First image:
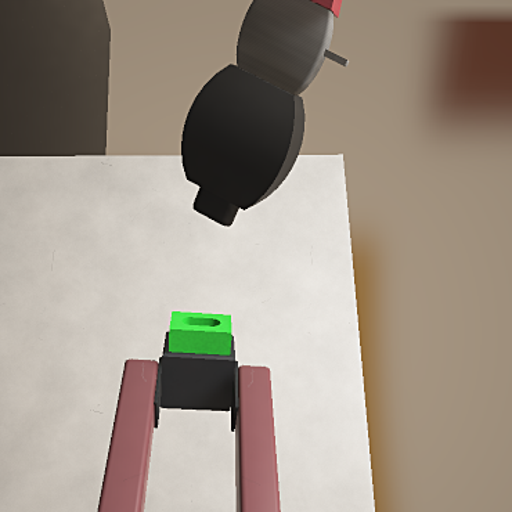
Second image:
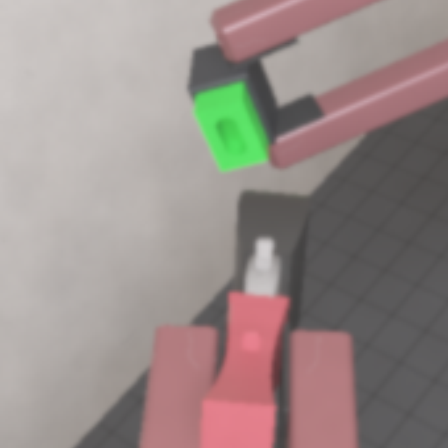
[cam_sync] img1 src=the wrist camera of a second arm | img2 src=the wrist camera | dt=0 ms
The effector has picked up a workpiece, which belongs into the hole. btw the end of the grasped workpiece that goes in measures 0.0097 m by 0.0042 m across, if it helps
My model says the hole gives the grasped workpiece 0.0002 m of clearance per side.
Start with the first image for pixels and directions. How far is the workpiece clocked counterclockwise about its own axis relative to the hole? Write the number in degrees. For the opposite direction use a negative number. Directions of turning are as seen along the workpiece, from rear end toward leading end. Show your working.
Across its leading end, its midline runs from [193, 206] to [229, 226]
Matched to the hole, that would run from [192, 208] to [230, 224]
So it's rolled about 22° clockwise
=> -22

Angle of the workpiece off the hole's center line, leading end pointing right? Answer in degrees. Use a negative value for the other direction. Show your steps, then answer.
Leading end at [211, 216]
30 mm back along its center line: [269, 77]
If it were straight, that would be at [222, 63]
The difference has a component of 47.5 px right
At about 5.19 px/mm, that's 47.5 / 5.19 = 9.2 mm
Its rear end leans asin(9.2 / 30) = 18° that way, so its leading end points left
=> -18

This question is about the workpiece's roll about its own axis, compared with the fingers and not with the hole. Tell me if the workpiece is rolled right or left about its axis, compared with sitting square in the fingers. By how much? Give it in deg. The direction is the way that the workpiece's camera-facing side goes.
1 deg left

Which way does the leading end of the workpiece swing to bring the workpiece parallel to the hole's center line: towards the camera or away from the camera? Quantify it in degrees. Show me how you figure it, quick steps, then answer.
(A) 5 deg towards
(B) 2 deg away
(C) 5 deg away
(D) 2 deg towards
If it were straight, the workpiece would be seen about 75° from end-on
It's seen about 73° from end-on
Its rear end leans 75 - 73 = 2° towards the camera, so its leading end points away from the camera
=> D

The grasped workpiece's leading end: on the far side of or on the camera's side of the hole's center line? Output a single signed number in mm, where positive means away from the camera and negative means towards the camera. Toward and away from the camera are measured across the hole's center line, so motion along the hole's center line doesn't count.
-11.0

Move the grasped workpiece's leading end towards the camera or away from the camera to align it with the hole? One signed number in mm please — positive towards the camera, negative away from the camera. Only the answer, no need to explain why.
-11.0
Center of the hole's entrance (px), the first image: [201, 321]
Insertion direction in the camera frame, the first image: [-0.10, 0.88, 0.46]
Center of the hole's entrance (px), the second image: [231, 137]
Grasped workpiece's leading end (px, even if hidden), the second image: [277, 219]
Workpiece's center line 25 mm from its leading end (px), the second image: [266, 278]
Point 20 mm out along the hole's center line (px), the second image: [225, 197]
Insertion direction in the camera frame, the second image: [-0.03, -0.68, 0.73]
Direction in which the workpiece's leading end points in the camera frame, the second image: [0.01, -0.43, 0.90]
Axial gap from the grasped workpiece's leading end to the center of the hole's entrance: 31.2 mm
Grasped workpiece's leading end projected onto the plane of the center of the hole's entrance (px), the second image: [280, 122]
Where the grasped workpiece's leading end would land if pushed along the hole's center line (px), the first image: [202, 341]

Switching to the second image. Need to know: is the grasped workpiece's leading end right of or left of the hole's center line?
Right

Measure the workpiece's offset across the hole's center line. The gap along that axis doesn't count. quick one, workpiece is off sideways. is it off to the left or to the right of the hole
to the right
